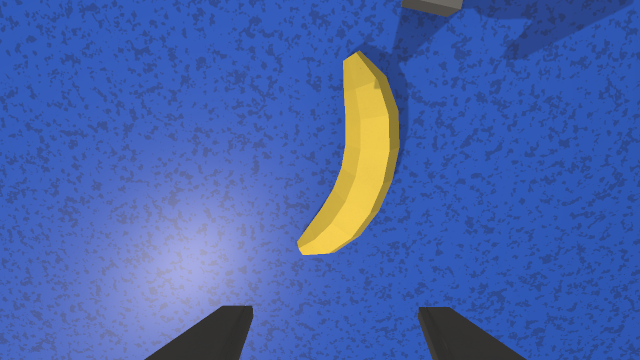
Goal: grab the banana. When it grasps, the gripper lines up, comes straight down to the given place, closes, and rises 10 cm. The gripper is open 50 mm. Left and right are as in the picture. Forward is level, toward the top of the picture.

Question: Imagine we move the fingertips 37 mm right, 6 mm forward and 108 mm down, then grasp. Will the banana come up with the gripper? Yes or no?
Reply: No
